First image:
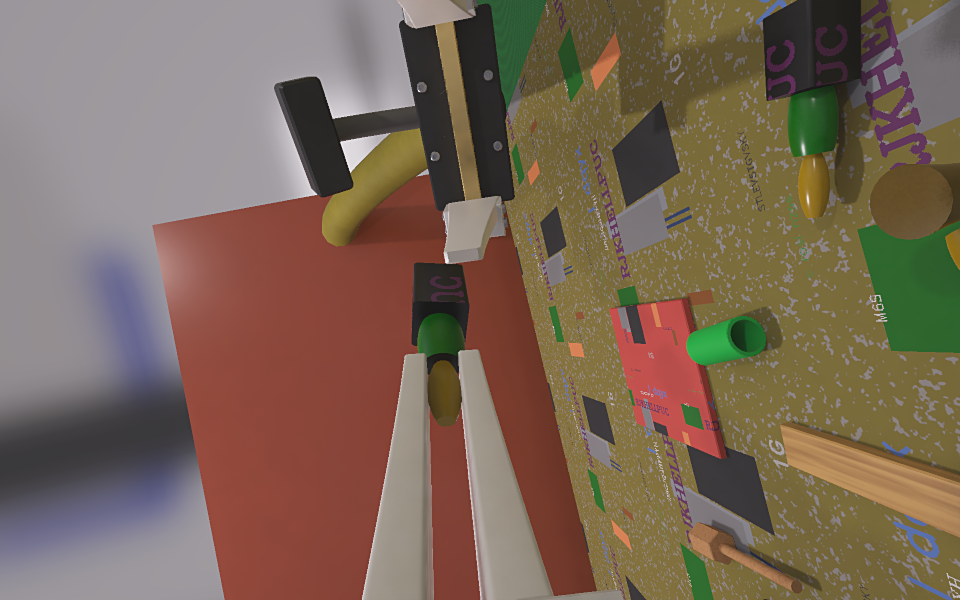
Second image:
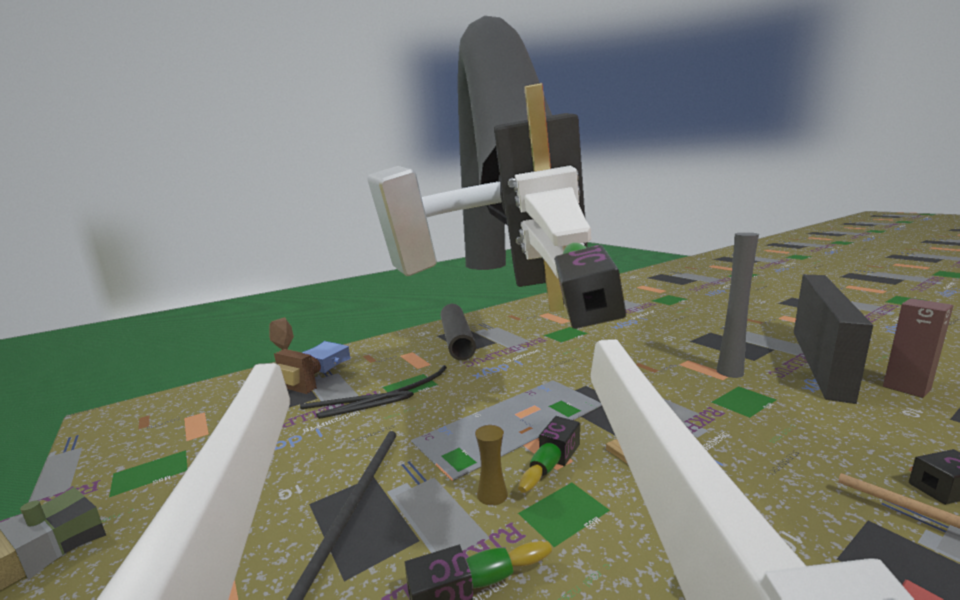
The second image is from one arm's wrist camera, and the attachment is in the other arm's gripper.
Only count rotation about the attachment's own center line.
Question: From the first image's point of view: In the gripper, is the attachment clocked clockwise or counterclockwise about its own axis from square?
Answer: clockwise
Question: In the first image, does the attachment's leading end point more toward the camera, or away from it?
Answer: away
